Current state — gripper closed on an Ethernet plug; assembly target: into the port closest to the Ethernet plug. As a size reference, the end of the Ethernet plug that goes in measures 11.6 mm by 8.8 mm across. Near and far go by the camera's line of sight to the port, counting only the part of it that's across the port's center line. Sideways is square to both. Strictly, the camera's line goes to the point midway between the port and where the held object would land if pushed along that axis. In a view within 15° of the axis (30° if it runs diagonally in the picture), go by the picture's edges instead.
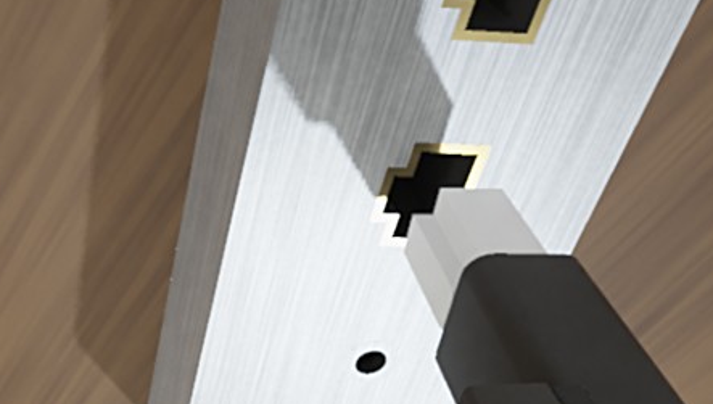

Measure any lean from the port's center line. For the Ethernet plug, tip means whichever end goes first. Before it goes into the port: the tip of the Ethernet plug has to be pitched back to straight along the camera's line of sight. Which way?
Toward the lens
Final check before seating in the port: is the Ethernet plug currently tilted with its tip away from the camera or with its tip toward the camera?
It is tilted with its tip 2.0° away from the camera.
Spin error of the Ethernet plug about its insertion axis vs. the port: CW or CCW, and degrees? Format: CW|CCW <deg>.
CCW 4.8
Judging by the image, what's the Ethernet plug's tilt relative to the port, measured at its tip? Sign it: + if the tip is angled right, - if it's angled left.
2.2°
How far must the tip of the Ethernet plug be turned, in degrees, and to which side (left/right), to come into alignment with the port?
2.2 degrees, left
